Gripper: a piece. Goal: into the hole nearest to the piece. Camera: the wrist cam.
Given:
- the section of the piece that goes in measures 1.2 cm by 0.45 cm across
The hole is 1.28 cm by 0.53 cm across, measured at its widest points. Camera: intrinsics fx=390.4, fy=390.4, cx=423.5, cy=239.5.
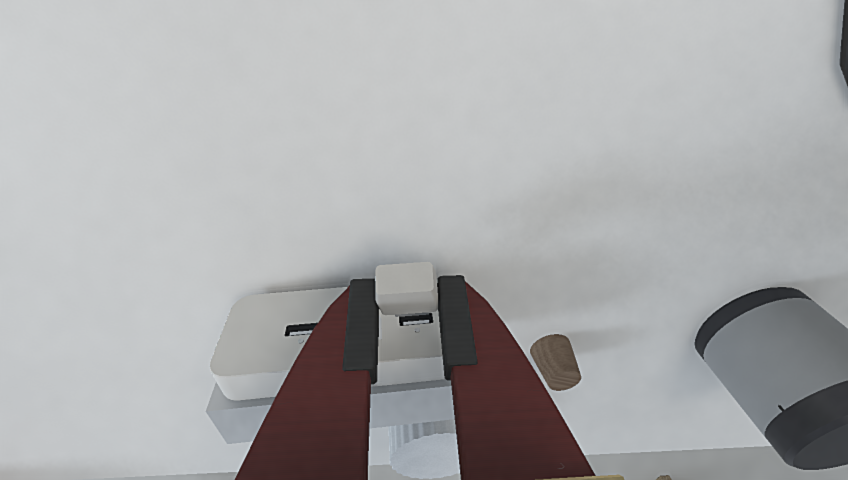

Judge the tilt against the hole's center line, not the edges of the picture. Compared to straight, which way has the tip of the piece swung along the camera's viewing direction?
Away from the camera
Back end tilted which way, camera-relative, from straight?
Toward the camera.
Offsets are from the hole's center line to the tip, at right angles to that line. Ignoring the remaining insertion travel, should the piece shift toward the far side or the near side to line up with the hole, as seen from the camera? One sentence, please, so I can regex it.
It should shift toward the far side.
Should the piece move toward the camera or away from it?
away
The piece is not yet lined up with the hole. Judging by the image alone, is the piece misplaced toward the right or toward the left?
Toward the left
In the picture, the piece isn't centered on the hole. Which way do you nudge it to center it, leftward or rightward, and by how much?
Rightward, 1.4 mm
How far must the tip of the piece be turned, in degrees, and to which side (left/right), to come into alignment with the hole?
3 degrees, left
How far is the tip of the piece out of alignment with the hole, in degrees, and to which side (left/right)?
3 degrees, right
